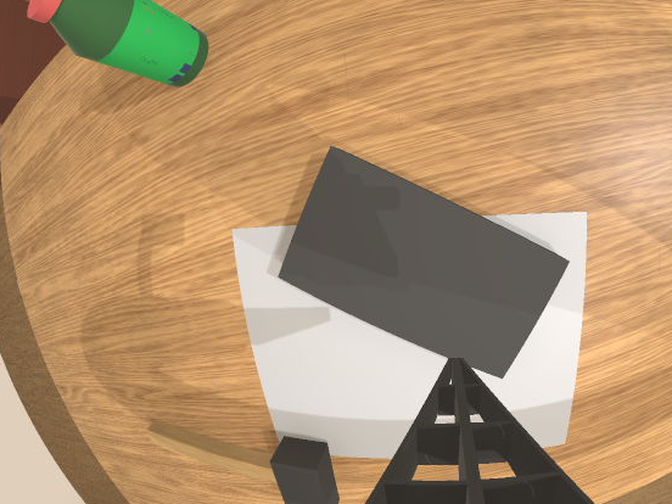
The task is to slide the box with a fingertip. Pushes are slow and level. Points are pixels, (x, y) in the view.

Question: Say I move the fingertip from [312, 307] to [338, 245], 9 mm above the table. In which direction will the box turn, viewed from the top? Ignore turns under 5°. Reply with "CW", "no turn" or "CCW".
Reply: CW

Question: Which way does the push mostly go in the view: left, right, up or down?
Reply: up
